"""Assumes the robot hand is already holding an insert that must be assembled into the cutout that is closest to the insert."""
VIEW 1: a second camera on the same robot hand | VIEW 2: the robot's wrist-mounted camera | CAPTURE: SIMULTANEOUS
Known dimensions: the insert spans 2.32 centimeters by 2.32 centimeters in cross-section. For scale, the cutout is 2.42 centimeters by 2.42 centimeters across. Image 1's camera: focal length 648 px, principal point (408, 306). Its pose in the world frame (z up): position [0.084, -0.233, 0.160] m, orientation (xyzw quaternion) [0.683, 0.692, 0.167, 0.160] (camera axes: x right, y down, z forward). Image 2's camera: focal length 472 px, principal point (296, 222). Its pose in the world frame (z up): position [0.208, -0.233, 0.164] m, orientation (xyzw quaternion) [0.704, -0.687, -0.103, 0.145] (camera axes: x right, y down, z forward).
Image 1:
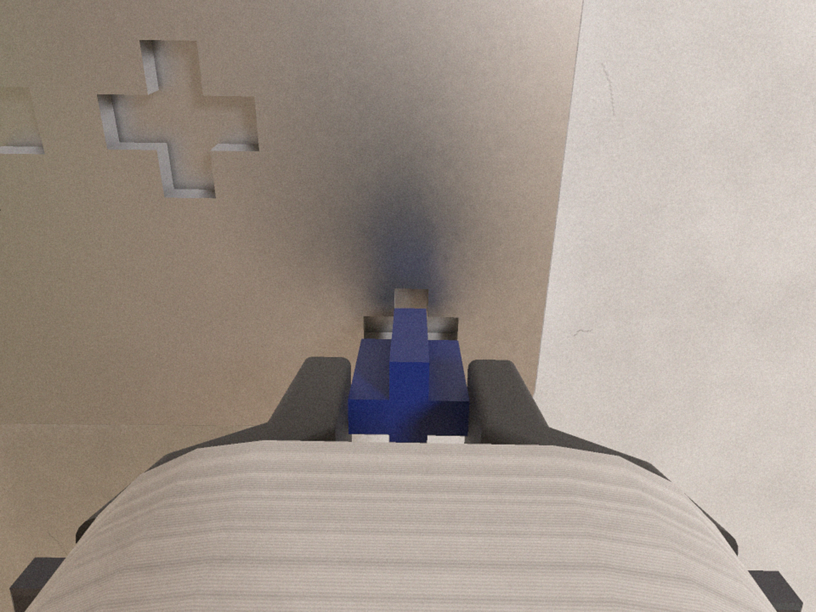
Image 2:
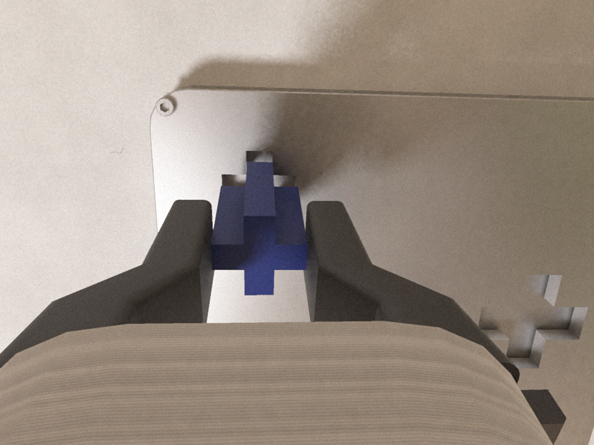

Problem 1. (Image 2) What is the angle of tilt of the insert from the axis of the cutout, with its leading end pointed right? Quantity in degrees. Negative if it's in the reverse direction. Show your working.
Leading end at (259, 197)
30 mm back along its center line: (259, 250)
If it were straight, that would be at (257, 233)
The difference has a component of 3.3 px right
At about 4.04 px/mm, that's 3.3 / 4.04 = 0.8 mm
Its back end leans asin(0.8 / 30) = 2° that way, so its leading end points left
=> -2
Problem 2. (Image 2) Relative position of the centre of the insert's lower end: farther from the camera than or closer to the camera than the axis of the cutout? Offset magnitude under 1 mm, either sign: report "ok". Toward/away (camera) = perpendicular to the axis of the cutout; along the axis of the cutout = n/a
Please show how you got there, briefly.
Image 2: leading end at (259, 197), cutout at (259, 187)
Image 1: leading end at (409, 354), cutout at (410, 331)
Let g be the gap along the axis, d the offset away from image 2's camera, and s the offset to the right in image 2
s ≈ 0.4 mm
In image 2 it looks 3.0 mm out along the axis: 0.28 g + 0.96 d = 3.0
In image 1 it looks 5.5 mm out along the axis: 0.49 g - 0.87 d - 0.08 s = 5.5
Solving: g = 11.1 mm, d = -0.1 mm
=> ok
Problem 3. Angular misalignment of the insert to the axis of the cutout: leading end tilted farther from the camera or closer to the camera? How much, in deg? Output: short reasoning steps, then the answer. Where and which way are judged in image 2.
Leading end at (259, 197)
30 mm back along its center line: (259, 250)
If it were straight, that would be at (257, 233)
The difference has a component of 17.7 px farther from the camera
At about 3.72 px/mm, that's 17.7 / 3.72 = 4.8 mm
Its back end leans asin(4.8 / 30) = 9° that way, so its leading end points closer to the camera
=> 9° closer
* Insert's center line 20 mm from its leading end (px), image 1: (408, 389)
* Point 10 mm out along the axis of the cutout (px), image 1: (411, 351)
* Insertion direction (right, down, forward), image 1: [-0.01, -0.45, 0.89]
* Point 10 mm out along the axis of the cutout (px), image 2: (258, 196)
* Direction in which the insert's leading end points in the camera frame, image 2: [-0.07, -0.49, 0.87]
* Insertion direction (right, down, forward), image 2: [-0.05, -0.35, 0.94]
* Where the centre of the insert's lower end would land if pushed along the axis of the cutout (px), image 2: (260, 187)
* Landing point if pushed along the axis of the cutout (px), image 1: (409, 331)
